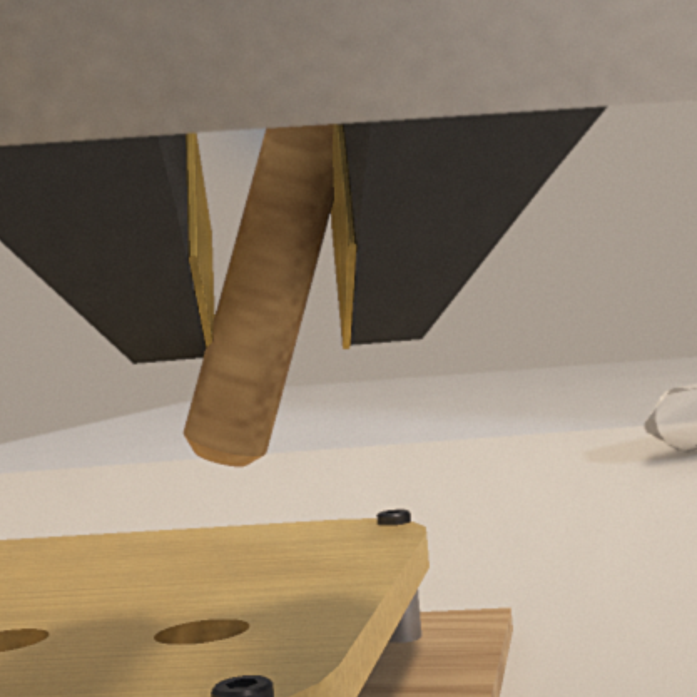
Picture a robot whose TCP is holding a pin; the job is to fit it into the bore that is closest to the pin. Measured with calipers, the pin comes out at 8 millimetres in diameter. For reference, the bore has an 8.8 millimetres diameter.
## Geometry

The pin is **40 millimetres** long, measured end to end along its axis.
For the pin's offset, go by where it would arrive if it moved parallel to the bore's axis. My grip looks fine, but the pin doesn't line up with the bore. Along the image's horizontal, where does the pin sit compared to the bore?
To the right of it.

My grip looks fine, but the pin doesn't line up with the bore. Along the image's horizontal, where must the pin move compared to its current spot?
To the left of it.

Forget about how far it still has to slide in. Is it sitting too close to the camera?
Yes

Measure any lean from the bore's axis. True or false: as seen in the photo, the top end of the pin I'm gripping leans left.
False

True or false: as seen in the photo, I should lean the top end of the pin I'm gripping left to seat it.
True

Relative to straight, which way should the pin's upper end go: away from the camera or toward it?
Its upper end should go away from the camera.

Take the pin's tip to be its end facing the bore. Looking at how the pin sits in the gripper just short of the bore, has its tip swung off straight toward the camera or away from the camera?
Its tip has swung 7.7° away from the camera.
